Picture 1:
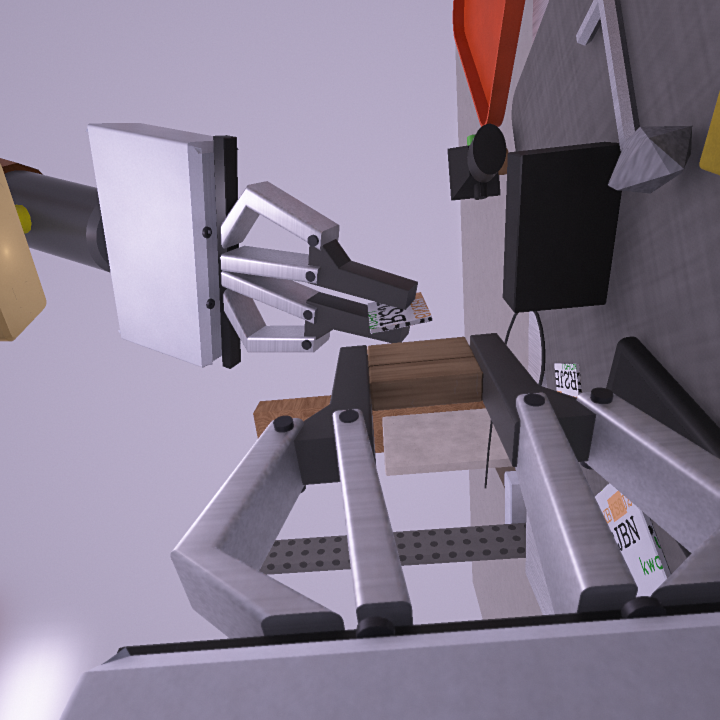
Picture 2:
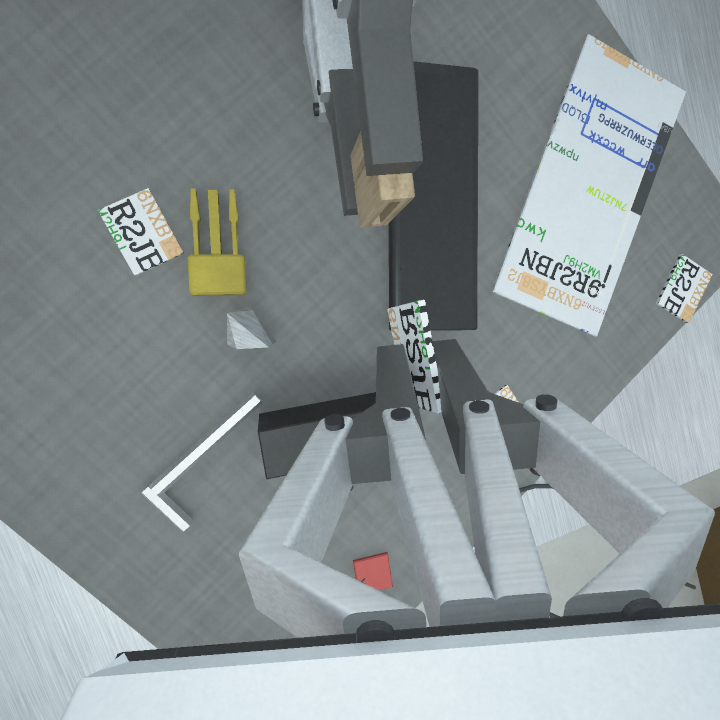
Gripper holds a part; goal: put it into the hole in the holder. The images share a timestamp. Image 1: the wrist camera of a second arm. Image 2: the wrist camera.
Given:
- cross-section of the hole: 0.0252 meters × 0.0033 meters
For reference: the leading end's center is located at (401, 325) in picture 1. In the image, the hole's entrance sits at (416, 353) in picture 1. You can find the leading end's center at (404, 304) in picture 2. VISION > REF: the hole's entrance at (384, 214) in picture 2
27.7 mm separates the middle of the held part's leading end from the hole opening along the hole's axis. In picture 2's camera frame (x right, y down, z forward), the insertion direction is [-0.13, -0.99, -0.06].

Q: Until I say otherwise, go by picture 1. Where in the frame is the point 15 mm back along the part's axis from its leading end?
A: (397, 312)
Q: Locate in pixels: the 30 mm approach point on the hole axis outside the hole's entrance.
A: (406, 317)
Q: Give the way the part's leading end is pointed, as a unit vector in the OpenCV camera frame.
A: [0.01, 0.42, -0.91]
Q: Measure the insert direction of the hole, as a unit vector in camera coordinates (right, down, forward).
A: [0.02, 0.47, -0.88]
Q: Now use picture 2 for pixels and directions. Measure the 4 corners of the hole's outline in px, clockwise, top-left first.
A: (389, 202), (401, 201), (380, 223), (370, 224)
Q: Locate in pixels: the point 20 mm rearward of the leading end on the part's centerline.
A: (416, 369)
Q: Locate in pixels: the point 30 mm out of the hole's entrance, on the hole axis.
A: (397, 313)
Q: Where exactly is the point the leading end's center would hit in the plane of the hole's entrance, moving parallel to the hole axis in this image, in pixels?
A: (392, 211)
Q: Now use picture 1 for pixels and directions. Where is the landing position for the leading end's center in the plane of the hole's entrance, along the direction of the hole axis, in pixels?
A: (409, 359)
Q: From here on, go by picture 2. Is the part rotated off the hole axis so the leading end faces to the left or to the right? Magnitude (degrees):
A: left, 3 degrees
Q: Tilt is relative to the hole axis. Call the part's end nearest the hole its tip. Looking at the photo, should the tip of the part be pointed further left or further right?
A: It should be pointed further right.
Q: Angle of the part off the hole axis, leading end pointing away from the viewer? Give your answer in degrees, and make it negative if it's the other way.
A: -1
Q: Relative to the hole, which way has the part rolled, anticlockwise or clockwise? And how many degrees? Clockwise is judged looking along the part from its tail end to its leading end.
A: clockwise, 7 degrees
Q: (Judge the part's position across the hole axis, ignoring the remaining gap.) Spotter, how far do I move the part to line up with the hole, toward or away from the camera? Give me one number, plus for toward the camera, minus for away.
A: -1.9 mm
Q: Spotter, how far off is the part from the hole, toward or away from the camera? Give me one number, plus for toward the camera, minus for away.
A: +1.9 mm
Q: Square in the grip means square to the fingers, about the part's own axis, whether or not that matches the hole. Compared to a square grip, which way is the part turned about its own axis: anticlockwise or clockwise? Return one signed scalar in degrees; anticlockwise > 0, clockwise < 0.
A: -19
